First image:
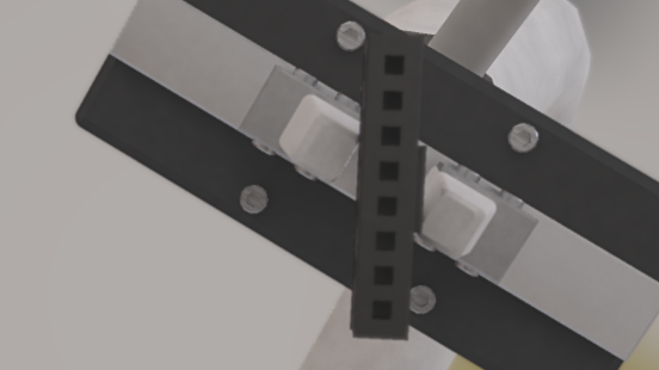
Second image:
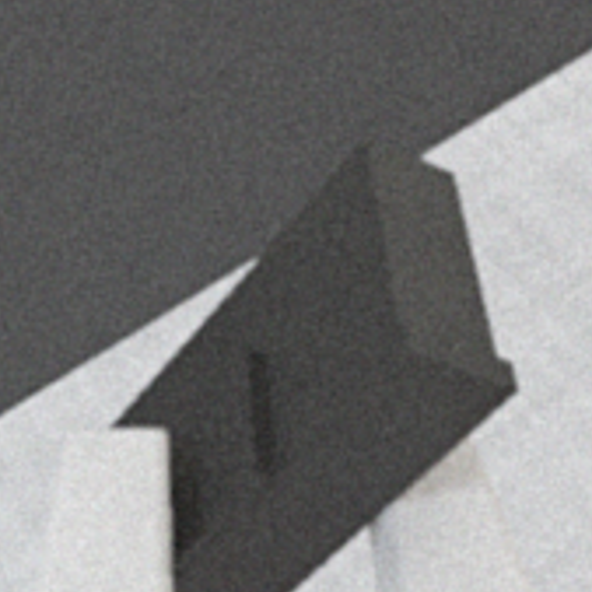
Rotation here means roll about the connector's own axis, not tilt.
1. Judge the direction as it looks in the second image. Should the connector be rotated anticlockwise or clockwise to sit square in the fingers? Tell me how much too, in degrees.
29 deg anticlockwise
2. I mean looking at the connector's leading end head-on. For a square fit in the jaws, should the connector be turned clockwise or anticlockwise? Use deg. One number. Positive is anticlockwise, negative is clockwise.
-29
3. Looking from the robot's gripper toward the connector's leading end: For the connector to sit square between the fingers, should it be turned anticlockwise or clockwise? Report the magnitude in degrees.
29 deg anticlockwise
